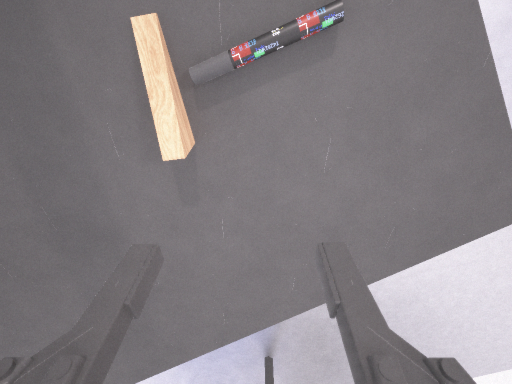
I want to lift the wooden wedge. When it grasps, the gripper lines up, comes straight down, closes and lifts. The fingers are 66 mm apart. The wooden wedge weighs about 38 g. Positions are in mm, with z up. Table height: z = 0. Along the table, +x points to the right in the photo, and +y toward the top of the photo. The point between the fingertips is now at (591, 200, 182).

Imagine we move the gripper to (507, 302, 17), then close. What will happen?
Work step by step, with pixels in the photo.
Open fingertips: (102, 4) and (184, 1)
Their height above the table: 17 mm
Way in: clear.
Between the pads: nothing. They close 14 mm short of it.
Answer: The fingers miss it, and close on air.

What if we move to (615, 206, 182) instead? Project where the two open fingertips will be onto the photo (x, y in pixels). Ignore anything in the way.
(217, 242) and (377, 241)

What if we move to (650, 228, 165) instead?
(302, 176) and (461, 173)
